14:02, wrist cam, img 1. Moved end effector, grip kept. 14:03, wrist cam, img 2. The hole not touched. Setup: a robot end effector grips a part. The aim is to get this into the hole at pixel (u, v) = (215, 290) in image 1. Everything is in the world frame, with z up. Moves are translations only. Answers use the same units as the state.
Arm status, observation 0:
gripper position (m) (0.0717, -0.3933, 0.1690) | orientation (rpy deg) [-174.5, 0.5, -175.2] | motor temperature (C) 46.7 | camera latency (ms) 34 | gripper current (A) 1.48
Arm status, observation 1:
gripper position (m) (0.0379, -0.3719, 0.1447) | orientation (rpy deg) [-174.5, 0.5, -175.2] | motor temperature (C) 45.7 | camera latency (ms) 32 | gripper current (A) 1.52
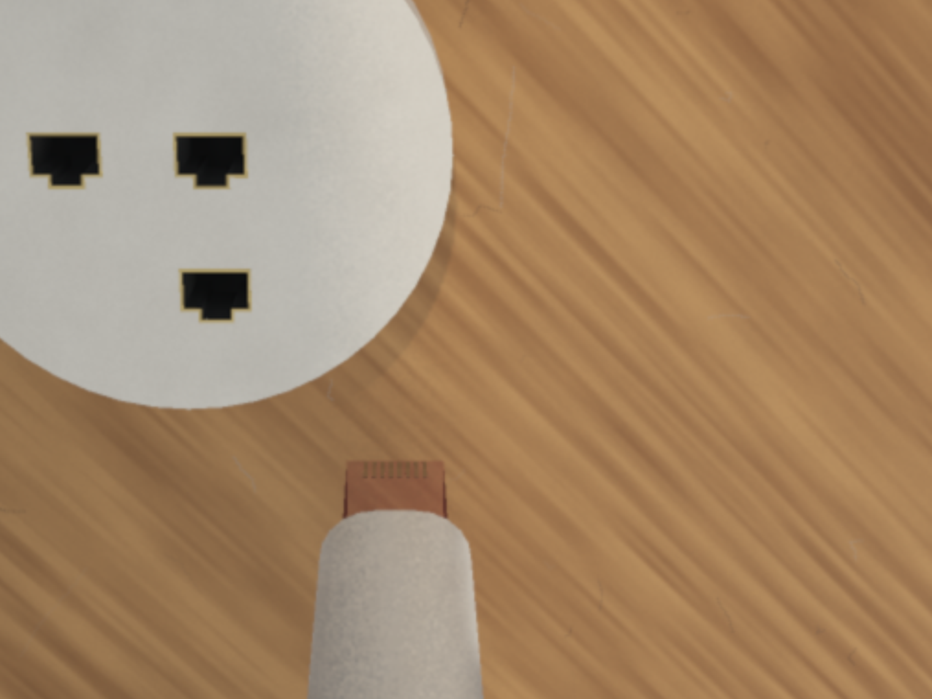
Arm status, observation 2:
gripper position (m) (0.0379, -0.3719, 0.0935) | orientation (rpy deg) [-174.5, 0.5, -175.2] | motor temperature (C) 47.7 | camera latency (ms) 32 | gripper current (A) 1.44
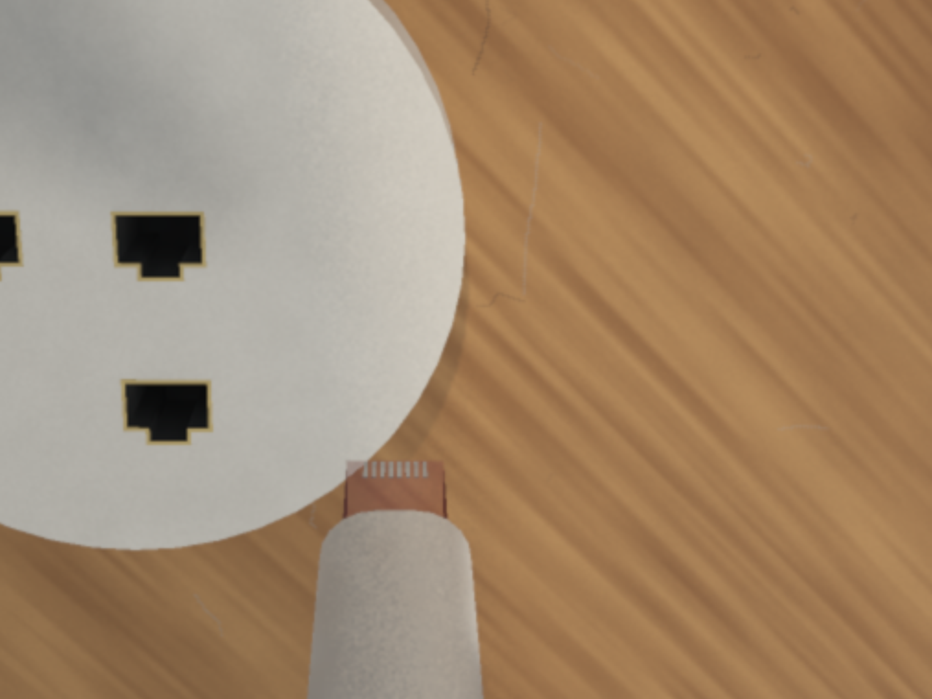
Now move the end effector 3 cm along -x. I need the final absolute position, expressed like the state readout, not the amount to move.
(0.0079, -0.3719, 0.0935)
